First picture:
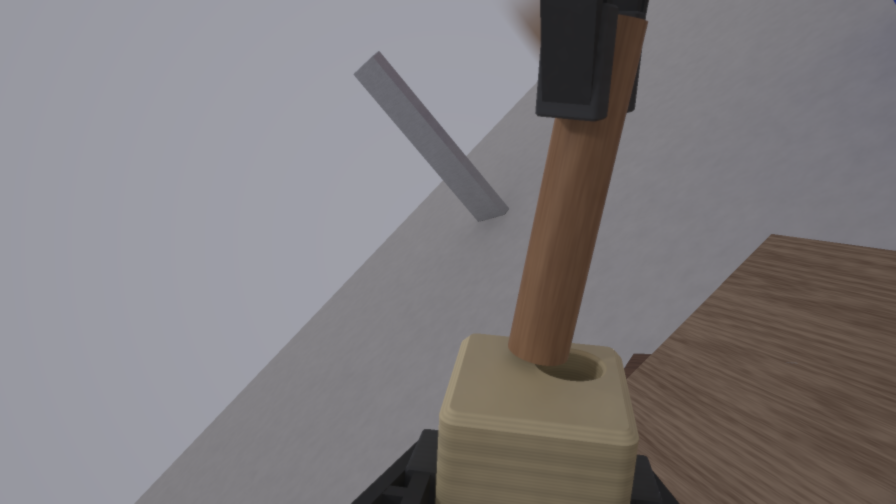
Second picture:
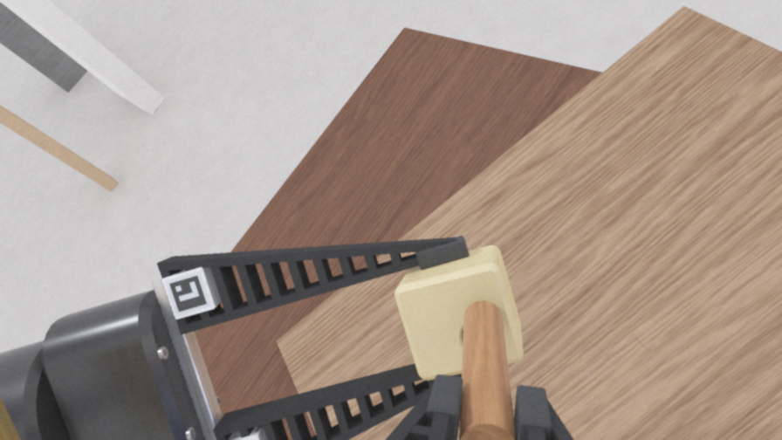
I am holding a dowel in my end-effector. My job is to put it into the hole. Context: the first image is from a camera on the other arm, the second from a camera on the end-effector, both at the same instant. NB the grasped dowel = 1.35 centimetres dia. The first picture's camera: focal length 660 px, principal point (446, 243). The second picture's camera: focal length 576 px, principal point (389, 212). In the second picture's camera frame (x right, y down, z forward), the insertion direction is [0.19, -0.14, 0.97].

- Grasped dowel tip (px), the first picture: (537, 350)
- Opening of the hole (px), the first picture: (570, 363)
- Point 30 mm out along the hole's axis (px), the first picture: (583, 230)
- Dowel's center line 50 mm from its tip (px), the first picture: (587, 126)
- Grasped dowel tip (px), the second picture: (483, 318)
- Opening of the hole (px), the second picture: (481, 338)
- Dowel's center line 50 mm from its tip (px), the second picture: (486, 398)
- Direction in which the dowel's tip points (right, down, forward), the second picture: [0.14, -0.25, 0.96]
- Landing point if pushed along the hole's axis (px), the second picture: (483, 317)
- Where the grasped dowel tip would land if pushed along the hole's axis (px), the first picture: (537, 354)
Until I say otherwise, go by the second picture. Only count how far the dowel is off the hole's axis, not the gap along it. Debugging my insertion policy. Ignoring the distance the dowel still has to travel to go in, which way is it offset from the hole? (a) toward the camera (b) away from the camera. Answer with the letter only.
a
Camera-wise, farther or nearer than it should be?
Nearer
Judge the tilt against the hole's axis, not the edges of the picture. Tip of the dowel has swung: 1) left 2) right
1
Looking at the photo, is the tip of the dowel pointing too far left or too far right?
It's pointing too far left.
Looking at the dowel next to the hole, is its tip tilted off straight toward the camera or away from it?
Its tip is tilted off toward the camera.
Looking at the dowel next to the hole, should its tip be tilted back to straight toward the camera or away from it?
Its tip should be tilted back away from the camera.
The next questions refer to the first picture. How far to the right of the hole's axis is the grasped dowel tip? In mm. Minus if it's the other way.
-7.2
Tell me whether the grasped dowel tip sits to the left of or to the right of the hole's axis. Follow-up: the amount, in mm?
Left, 7.2 mm
